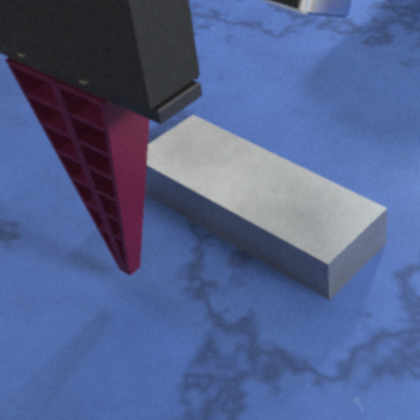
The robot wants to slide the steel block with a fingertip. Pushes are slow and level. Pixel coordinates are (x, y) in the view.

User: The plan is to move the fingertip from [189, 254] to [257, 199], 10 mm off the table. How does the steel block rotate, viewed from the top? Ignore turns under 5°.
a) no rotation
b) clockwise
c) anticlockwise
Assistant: a
